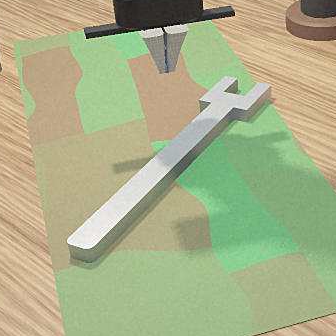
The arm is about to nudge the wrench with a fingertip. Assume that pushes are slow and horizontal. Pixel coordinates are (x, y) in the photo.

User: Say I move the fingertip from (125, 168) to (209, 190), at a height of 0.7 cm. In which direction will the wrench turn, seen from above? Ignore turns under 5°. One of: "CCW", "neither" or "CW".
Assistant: CCW
